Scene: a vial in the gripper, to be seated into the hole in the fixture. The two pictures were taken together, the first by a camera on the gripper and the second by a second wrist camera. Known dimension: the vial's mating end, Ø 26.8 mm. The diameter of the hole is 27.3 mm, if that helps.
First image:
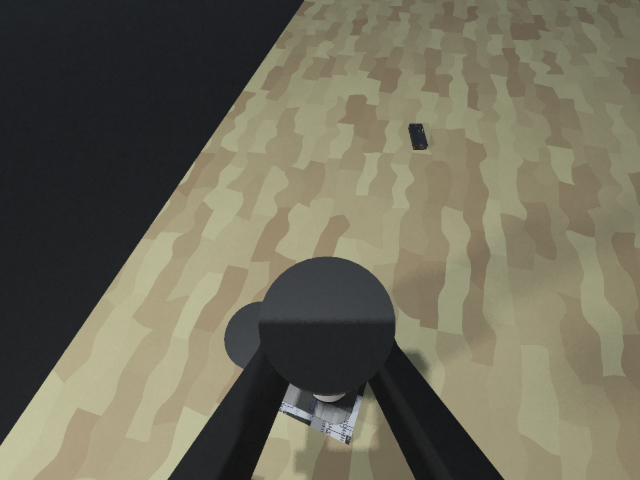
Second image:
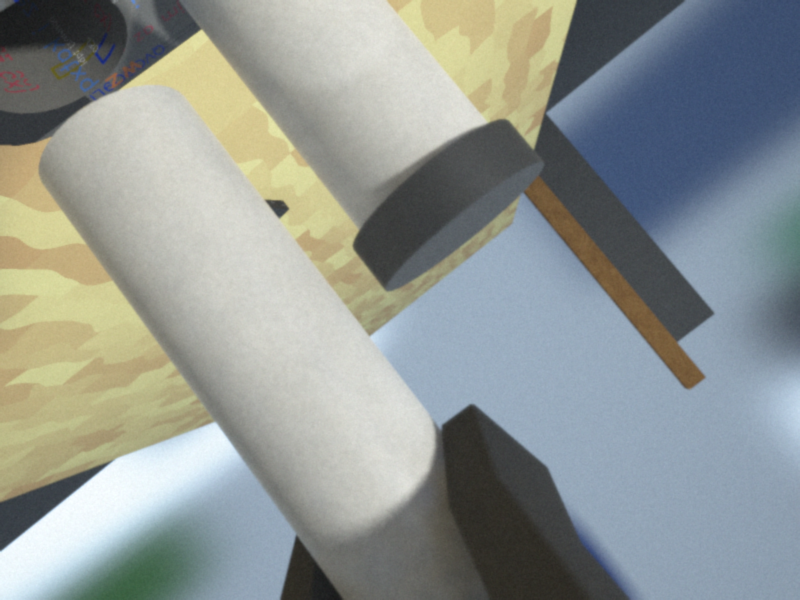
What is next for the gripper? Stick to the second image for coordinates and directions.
It's lined up and straight, so guide it straight in.
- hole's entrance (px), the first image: (328, 379)
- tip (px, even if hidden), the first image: (328, 376)
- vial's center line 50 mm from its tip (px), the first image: (328, 362)
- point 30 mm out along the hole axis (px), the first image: (328, 373)
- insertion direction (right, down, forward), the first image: [0.03, 0.52, 0.85]
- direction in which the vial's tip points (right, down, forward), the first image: [0.03, 0.52, 0.85]
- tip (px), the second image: (115, 139)
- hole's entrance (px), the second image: (52, 55)
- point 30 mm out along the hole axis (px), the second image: (154, 191)
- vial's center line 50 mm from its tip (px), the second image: (295, 380)
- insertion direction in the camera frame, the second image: [-0.61, -0.78, 0.11]
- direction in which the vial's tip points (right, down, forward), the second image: [-0.61, -0.78, 0.11]
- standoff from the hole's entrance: 18.8 mm
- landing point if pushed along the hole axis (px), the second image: (52, 55)
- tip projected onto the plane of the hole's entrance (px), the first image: (328, 379)
